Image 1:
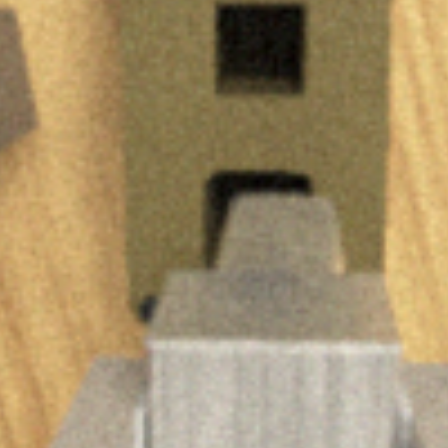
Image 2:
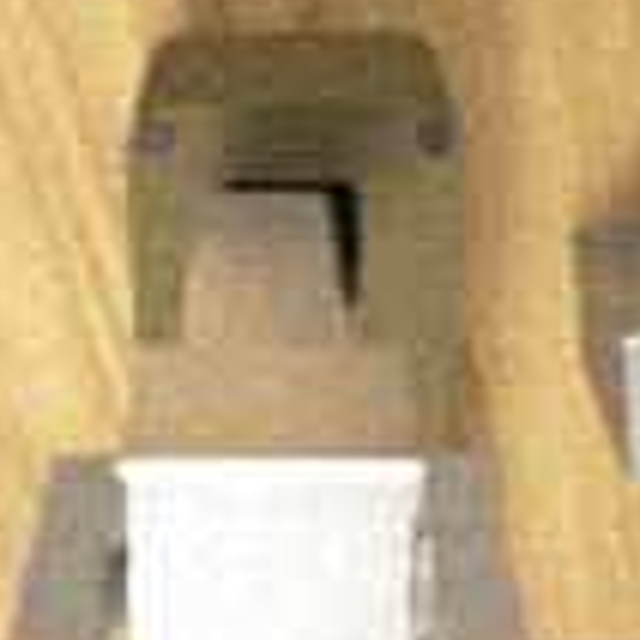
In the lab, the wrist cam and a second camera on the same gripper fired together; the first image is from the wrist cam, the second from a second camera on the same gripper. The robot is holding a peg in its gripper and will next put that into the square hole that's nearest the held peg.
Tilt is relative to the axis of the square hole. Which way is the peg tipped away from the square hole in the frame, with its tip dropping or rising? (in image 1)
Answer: rising
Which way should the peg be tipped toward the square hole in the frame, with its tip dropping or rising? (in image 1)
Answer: dropping
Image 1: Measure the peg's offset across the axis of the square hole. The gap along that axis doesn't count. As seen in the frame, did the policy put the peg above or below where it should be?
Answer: Below
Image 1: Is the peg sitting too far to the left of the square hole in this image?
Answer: No
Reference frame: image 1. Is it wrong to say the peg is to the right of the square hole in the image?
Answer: No
